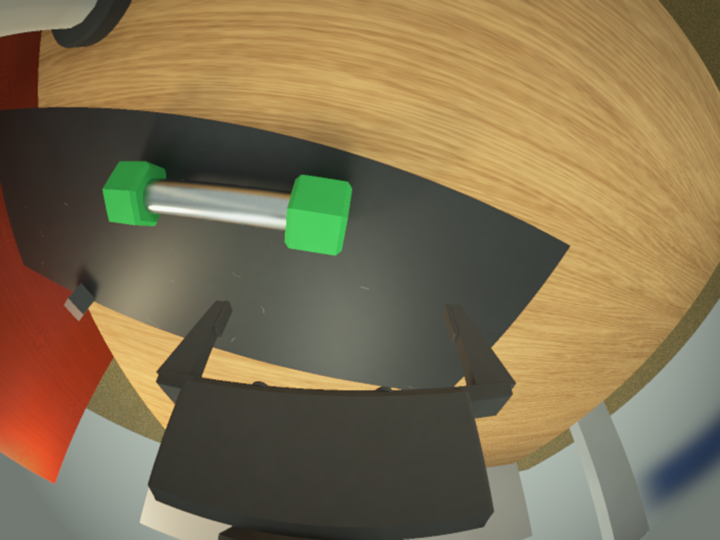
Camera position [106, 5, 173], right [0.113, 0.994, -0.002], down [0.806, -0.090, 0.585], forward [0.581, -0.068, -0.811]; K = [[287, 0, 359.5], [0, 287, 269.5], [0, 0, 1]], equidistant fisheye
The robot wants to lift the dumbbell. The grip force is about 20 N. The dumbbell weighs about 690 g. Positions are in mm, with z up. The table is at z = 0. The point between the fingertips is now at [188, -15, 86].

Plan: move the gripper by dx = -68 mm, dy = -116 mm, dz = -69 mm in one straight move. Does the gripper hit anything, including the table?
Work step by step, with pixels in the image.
Path of the gripper's tip: [334, 308] to [154, 164]
Height above the table: 86 mm to 16 mm
After 97 mm, a finger hits the dumbbell at [131, 203].
Answer: Yes.

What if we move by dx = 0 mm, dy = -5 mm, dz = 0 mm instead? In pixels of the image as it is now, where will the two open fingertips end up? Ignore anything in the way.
[222, 305] and [433, 310]

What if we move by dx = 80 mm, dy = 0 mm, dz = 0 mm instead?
[283, 396] and [431, 397]
